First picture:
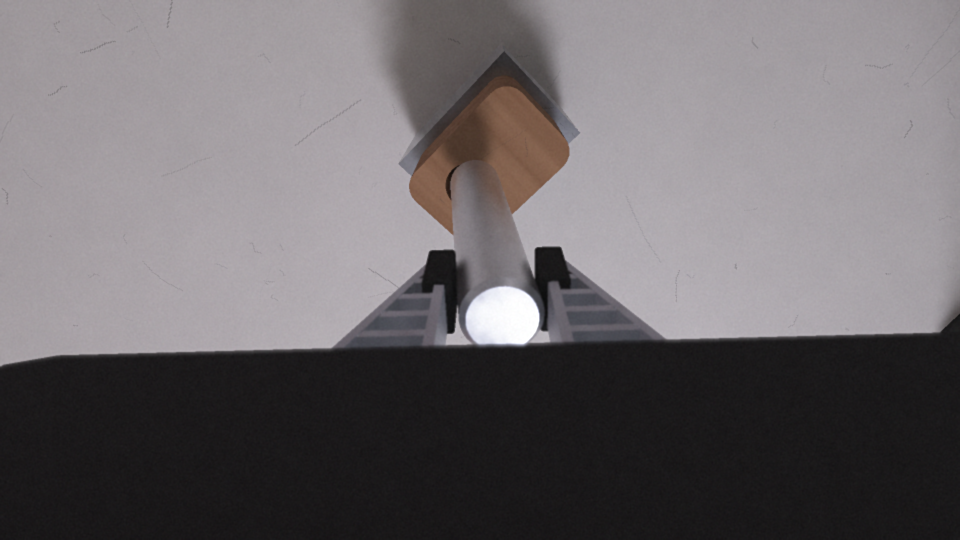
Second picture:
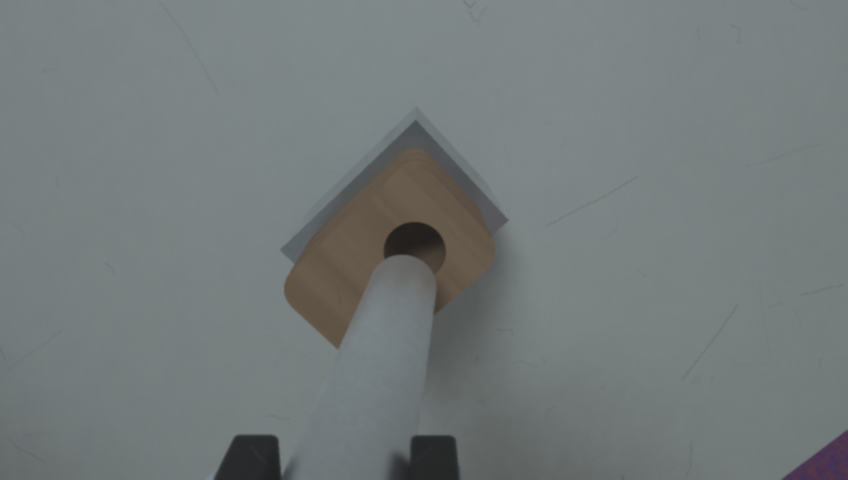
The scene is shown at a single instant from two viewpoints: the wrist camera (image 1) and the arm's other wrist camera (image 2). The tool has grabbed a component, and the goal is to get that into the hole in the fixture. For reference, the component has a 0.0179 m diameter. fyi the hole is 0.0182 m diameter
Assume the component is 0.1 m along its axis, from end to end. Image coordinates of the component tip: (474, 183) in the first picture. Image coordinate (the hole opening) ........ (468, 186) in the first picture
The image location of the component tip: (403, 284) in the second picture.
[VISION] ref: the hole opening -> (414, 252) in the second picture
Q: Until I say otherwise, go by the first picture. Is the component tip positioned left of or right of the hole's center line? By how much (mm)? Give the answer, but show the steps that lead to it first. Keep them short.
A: Tip at (474, 183), hole at (468, 186)
Gap along the axis ≈ 13.6 mm
Pushed straight in, it lands at (475, 173)
Its miss has a component of 5.7 px right
Scale that way ≈ 2.57 px/mm
Offset = 5.7 / 2.57 = 2.2 mm
Answer: 2.2 mm right
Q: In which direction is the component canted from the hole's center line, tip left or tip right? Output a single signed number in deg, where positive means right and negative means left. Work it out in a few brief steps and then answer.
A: Tip at (474, 183)
50 mm back along its center line: (484, 232)
If it were straight, that would be at (471, 231)
The difference has a component of 13.5 px right
At about 3.51 px/mm, that's 13.5 / 3.51 = 3.8 mm
Its back end leans asin(3.8 / 50) = 4° that way, so its tip points left
Answer: -4
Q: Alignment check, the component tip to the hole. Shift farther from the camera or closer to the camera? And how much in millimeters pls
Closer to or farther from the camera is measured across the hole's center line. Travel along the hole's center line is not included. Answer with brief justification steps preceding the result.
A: The first picture: tip at (474, 183), hole at (468, 186)
The second picture: tip at (403, 284), hole at (414, 252)
Let g be the gap along the axis, d the offset away from the first picture's camera, and s the offset to the right in the first picture
s ≈ 2.2 mm
In the first picture it looks -1.3 mm out along the axis: 0.28 g + 0.96 d - 0.02 s = -1.3
In the second picture it looks 8.9 mm out along the axis: 0.31 g - 0.94 d - 0.11 s = 8.9
Solving: g = 13.5 mm, d = -5.3 mm
Answer: 5.3 mm farther
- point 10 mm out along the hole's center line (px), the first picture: (467, 193)
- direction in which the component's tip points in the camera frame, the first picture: [-0.06, -0.42, 0.91]
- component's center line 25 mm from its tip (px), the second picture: (393, 323)
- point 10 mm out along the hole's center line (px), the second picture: (414, 263)
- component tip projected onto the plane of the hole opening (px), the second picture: (404, 267)
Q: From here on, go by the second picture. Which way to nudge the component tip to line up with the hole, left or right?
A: right
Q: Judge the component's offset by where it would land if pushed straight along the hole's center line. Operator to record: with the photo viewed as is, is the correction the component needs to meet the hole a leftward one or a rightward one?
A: Rightward
